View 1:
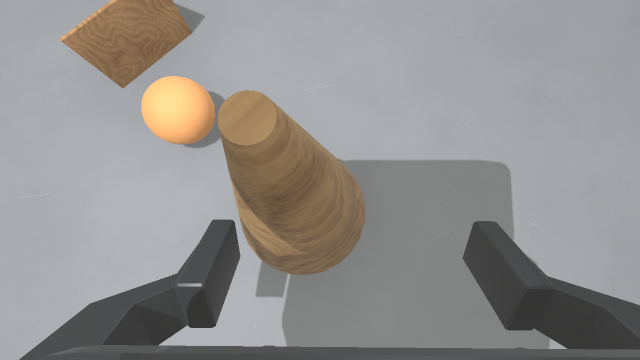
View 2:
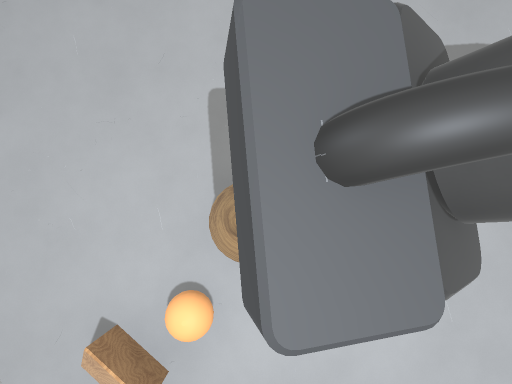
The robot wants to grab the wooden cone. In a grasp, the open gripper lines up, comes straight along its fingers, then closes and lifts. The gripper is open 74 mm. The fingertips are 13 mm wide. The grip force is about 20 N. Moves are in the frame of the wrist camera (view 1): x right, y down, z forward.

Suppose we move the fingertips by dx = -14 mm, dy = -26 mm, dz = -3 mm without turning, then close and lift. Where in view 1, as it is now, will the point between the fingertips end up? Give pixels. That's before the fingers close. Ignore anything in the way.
(310, 160)

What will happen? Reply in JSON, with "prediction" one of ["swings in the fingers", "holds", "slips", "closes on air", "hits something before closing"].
{"prediction": "holds"}

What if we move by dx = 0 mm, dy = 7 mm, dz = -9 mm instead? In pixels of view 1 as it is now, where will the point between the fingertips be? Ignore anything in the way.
(355, 269)

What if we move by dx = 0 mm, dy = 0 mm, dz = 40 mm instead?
(342, 221)

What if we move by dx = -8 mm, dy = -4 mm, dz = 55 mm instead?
(324, 209)

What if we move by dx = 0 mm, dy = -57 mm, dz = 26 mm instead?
(345, 90)

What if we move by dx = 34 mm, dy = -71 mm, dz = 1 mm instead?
(455, 21)

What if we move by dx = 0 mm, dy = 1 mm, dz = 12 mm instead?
(348, 234)

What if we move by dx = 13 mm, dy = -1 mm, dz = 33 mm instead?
(374, 221)
